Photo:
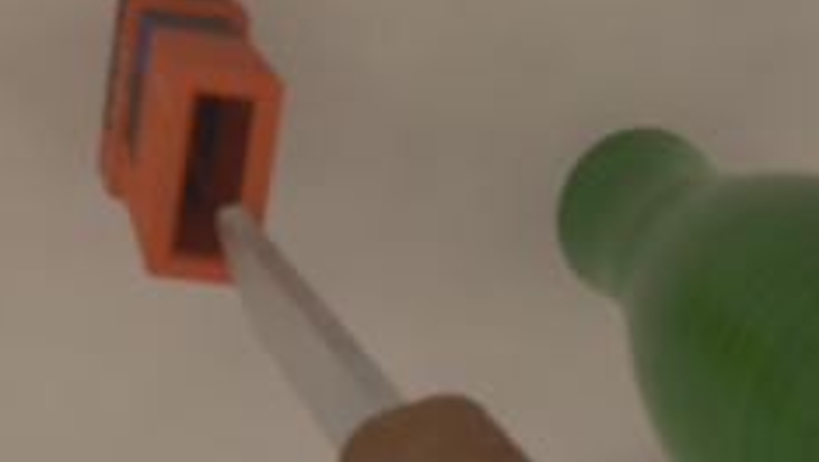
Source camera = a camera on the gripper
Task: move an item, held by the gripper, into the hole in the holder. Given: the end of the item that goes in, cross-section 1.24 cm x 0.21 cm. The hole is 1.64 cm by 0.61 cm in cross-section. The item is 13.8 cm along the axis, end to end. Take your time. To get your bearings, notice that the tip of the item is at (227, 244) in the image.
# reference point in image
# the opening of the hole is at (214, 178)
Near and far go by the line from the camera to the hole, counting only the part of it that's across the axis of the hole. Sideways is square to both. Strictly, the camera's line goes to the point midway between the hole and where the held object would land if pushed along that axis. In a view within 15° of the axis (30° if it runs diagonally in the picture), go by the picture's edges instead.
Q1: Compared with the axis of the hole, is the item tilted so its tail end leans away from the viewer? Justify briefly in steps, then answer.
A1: If it were straight, the item would be seen about 17° from end-on
It's seen about 20° from end-on
Its tail end leans 20 - 17 = 3° away from the viewer, so its tip points toward the viewer
=> Yes
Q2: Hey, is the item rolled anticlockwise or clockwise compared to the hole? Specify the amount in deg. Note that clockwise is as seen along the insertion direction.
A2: 24° anticlockwise
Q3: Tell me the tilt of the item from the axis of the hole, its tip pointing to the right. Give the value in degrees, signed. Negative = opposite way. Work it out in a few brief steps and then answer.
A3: Tip at (227, 244)
50 mm back along its center line: (366, 426)
If it were straight, that would be at (307, 421)
The difference has a component of 51.8 px to the right
At about 13.28 px/mm, that's 51.8 / 13.28 = 3.9 mm
Its tail end leans asin(3.9 / 50) = 4° that way, so its tip points to the left
=> -4
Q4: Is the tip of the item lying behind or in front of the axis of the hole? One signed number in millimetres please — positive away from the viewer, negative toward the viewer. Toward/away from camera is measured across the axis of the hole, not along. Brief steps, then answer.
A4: Tip at (227, 244), hole at (214, 178)
Gap along the axis ≈ 1.2 mm
Pushed straight in, it lands at (226, 241)
Its miss has a component of 61.7 px away from the viewer
Scale that way ≈ 9.74 px/mm
Offset = 61.7 / 9.74 = 6.3 mm
=> 6.3
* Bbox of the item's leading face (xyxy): [216, 218, 239, 270]
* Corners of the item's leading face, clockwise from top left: (216, 221), (226, 218), (239, 266), (229, 270)
